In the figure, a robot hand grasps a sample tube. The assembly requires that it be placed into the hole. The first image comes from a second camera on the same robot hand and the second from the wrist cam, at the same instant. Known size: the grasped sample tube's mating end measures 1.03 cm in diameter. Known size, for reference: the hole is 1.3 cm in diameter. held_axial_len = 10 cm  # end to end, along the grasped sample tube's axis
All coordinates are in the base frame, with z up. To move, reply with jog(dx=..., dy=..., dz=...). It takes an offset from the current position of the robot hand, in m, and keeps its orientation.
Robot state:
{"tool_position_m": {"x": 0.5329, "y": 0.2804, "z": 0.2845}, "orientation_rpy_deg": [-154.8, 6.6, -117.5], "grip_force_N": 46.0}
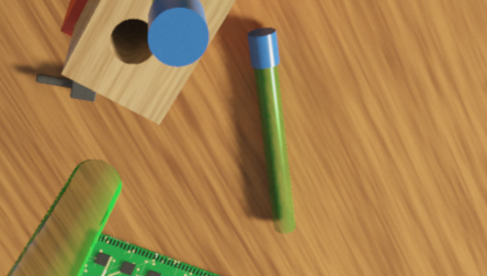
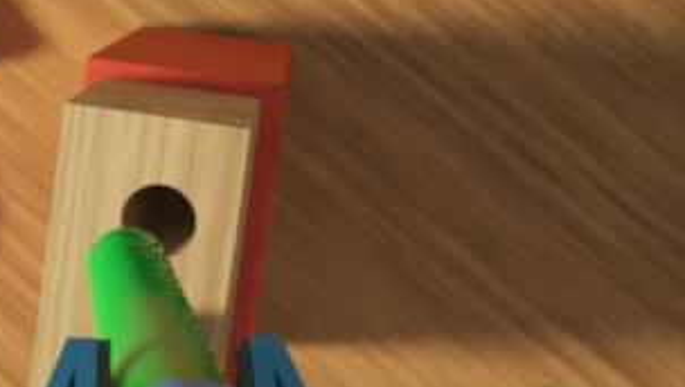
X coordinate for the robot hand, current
0.5329 m
